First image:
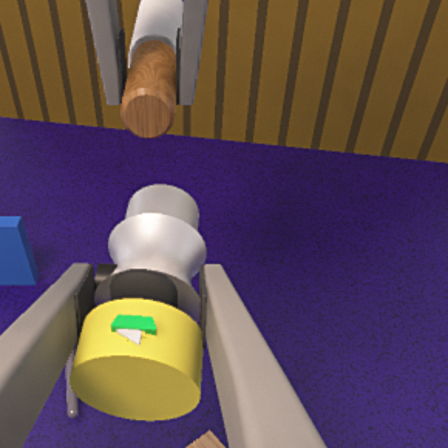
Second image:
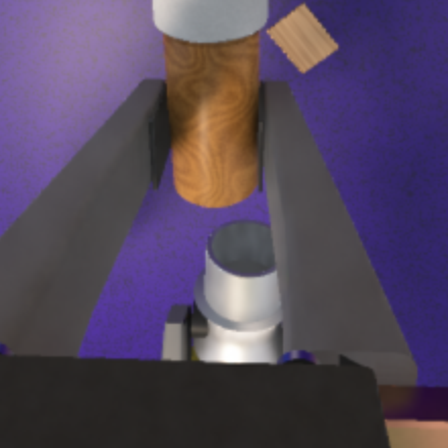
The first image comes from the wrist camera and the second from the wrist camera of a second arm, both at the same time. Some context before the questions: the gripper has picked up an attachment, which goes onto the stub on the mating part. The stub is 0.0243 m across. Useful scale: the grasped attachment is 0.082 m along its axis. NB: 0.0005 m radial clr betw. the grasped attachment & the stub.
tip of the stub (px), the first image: [147, 116]
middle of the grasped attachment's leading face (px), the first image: [163, 213]
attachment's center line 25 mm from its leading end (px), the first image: [156, 256]
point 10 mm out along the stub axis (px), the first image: [145, 129]
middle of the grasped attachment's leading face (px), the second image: [247, 246]
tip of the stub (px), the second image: [216, 185]
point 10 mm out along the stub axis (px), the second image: [217, 211]
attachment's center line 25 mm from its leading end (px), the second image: [243, 295]
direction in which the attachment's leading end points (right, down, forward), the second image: [0.04, -0.84, -0.54]
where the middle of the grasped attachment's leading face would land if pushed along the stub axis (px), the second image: [247, 148]
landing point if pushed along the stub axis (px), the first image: [168, 154]
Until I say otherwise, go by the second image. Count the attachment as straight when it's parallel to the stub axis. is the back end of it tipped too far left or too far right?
left
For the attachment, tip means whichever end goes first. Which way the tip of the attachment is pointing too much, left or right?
It points too much to the right.
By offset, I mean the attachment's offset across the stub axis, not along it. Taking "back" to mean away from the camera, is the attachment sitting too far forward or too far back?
too far back
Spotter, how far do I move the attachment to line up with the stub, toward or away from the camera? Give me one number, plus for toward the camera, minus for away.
+19 mm
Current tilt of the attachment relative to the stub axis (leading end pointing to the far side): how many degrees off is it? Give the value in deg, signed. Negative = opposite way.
0
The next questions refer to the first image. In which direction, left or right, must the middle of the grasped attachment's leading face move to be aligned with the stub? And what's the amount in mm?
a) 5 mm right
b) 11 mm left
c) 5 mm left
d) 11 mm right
b
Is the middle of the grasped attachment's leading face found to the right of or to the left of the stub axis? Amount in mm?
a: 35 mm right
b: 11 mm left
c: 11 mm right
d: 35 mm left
c
